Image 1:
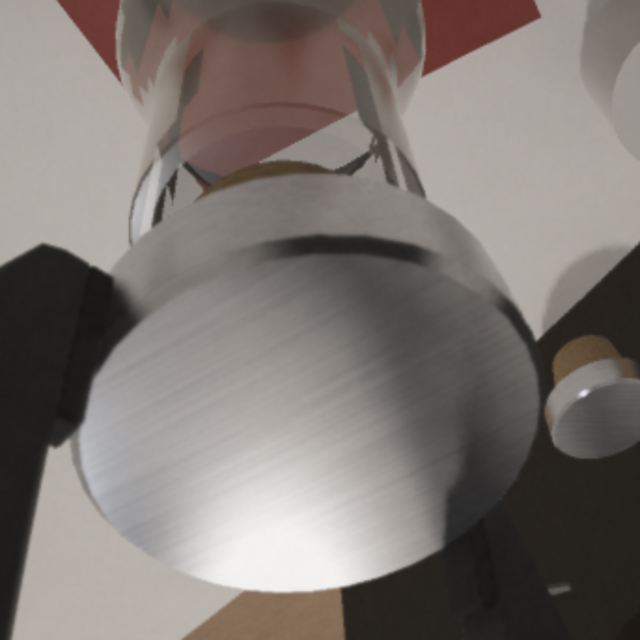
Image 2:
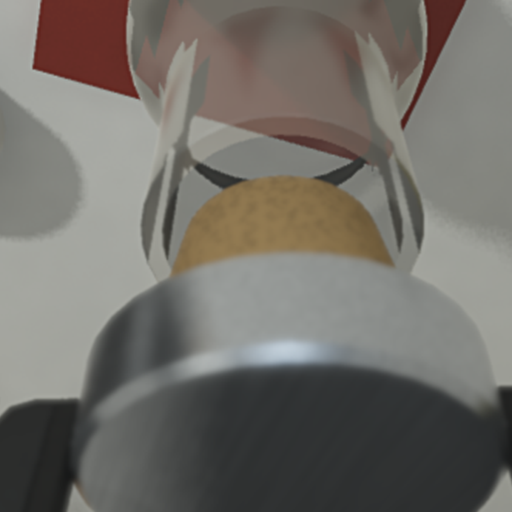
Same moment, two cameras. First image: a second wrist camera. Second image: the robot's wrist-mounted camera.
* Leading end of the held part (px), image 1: (280, 256)
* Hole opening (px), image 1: (279, 240)
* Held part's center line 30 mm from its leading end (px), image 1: (313, 444)
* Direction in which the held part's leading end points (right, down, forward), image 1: [-0.09, -0.54, 0.84]
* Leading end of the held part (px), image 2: (281, 253)
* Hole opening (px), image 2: (282, 241)
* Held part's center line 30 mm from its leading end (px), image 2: (290, 476)
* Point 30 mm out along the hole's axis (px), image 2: (288, 435)
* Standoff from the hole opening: 3 mm
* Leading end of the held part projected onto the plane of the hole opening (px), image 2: (281, 240)
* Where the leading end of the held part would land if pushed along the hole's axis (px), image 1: (279, 242)
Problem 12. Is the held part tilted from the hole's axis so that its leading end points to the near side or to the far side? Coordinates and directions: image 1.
Far side
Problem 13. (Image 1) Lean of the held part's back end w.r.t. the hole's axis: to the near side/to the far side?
Near side
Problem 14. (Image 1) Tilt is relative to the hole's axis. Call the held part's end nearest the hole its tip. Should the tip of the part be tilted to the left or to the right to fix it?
The tip should be tilted to the right.
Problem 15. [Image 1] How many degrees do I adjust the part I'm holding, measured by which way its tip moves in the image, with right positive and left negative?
4°
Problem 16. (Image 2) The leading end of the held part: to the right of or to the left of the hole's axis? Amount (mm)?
0 mm
